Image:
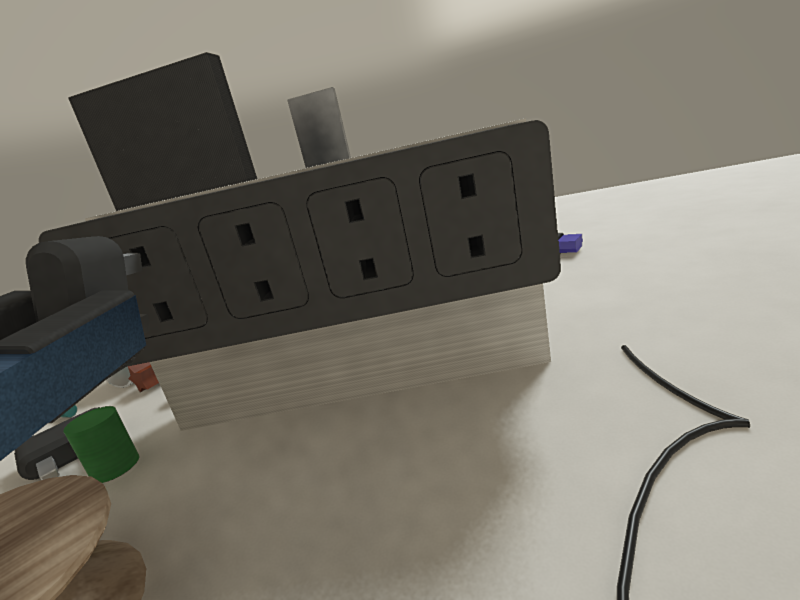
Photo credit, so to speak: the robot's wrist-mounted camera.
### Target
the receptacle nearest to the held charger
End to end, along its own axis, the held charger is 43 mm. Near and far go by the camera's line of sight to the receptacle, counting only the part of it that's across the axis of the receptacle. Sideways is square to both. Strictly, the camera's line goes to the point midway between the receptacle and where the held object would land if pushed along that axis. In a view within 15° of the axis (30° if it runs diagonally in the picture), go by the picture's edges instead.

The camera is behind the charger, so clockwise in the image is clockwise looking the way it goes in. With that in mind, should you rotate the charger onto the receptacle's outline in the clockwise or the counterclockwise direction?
Rotate it in the counterclockwise direction.
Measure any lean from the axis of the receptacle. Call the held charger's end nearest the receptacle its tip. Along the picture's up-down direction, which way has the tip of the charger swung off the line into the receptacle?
Downward
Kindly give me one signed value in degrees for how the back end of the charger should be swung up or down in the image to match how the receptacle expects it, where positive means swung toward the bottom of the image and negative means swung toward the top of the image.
+5°
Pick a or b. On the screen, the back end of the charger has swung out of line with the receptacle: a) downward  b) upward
b
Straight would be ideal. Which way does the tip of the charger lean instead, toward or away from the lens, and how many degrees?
Away from the lens, 6°
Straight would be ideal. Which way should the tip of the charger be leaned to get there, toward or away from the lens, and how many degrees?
Toward the lens, 6°
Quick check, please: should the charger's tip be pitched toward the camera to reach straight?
Yes
